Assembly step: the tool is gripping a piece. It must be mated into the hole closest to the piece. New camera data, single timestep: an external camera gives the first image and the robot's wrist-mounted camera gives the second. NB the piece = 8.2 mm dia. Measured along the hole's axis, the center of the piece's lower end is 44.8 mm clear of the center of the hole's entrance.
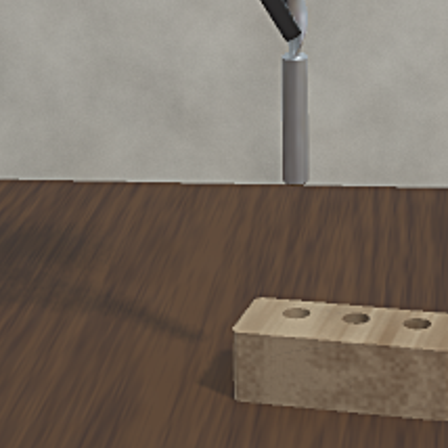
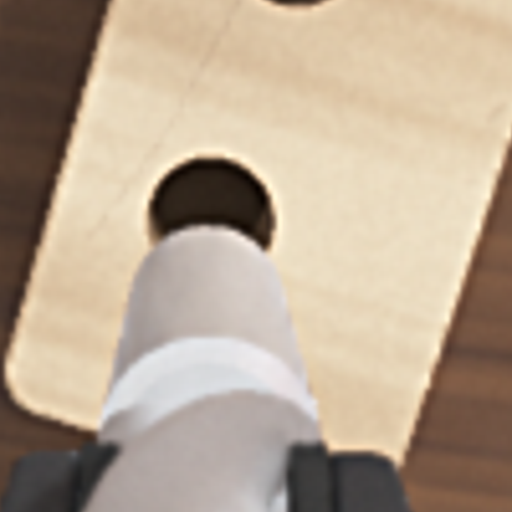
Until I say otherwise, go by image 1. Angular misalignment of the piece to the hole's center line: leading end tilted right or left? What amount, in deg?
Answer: 0 degrees
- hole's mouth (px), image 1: [296, 313]
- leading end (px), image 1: [295, 182]
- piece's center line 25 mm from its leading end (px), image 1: [295, 106]
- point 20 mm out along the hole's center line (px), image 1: [295, 256]
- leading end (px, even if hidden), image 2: [206, 303]
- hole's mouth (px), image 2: [210, 221]
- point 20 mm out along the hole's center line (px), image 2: [211, 254]
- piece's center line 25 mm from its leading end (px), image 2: [208, 379]
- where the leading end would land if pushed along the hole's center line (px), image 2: [205, 217]
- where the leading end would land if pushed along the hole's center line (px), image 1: [297, 312]
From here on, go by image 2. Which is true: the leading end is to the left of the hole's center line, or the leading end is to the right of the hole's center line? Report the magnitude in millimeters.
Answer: 0.4 mm left
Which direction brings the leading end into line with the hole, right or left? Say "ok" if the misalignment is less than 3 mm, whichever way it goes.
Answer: ok
